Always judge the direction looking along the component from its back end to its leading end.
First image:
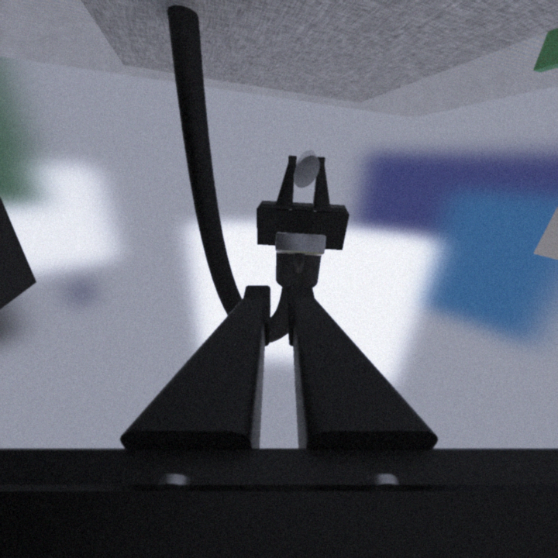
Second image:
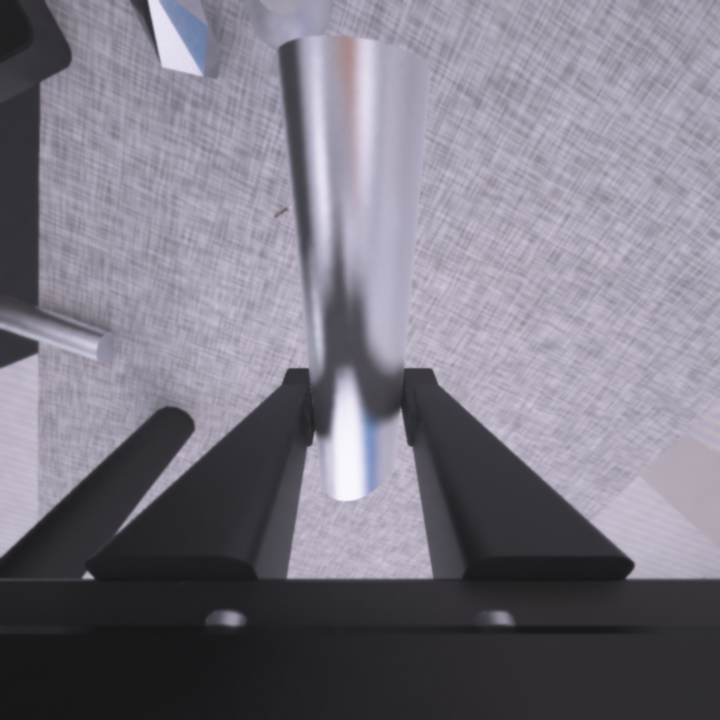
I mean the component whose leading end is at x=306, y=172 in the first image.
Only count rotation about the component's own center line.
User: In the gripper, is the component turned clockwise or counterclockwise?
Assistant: Counterclockwise
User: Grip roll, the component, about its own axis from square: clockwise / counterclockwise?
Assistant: Counterclockwise
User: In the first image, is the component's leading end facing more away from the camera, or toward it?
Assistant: Toward
